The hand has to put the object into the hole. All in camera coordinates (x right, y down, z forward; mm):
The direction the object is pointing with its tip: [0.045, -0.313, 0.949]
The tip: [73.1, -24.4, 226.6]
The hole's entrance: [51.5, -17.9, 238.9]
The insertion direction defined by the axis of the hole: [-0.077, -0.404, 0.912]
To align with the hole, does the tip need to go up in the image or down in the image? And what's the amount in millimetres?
down, 11.0 mm

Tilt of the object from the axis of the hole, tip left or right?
right

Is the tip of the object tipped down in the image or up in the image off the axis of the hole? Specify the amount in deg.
down, 5.6°

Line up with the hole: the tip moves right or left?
left
